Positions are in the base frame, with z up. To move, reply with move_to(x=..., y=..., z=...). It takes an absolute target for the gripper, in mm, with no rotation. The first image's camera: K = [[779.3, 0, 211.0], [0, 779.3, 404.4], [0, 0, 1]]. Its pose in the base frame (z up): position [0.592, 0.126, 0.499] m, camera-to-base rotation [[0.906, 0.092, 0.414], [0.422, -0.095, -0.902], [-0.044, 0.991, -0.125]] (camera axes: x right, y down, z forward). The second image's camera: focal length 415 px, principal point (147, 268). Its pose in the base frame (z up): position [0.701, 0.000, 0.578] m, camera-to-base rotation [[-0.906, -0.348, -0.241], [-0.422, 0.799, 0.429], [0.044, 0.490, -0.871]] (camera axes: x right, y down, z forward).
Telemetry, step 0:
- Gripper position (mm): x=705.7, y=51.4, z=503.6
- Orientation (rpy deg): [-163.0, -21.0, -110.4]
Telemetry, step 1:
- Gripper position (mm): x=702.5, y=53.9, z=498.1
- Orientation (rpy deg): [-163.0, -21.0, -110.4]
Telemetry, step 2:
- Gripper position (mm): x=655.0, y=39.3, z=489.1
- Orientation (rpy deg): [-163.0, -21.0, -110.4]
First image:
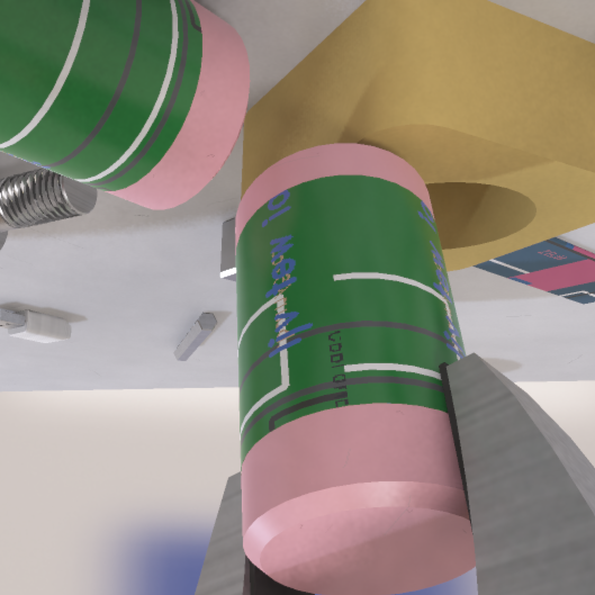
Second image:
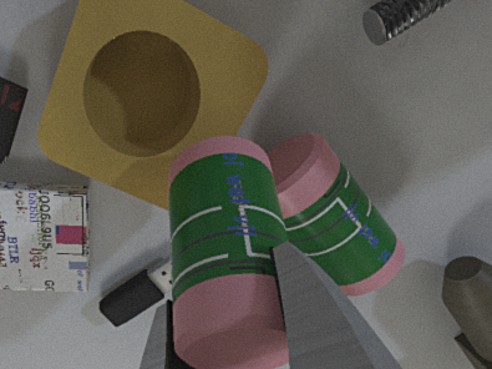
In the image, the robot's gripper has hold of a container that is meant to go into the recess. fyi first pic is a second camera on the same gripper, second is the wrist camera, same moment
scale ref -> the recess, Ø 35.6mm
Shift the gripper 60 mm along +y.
move_to(x=655.0, y=99.3, z=489.1)
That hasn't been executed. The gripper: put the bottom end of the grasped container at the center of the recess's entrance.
move_to(x=685.0, y=30.1, z=481.1)
